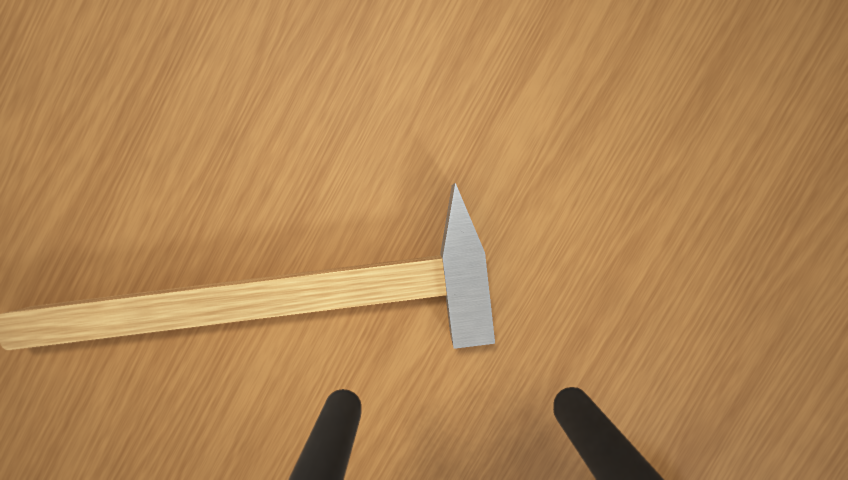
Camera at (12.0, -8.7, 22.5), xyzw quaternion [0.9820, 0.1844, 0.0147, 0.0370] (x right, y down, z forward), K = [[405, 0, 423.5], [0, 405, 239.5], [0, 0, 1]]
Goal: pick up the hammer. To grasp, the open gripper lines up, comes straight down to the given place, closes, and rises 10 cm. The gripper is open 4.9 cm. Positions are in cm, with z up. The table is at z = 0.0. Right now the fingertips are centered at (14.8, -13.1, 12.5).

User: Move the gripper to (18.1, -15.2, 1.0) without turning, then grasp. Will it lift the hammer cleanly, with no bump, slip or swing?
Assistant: No

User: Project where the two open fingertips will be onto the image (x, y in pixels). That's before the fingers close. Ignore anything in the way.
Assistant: (434, 359) and (523, 359)

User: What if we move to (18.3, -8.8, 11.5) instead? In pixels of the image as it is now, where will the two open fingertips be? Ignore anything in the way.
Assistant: (539, 294) and (715, 293)

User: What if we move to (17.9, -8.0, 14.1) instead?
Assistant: (576, 277) and (806, 276)

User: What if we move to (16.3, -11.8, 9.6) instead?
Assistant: (430, 345) and (580, 344)

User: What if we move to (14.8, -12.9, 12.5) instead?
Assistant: (364, 402) and (555, 400)
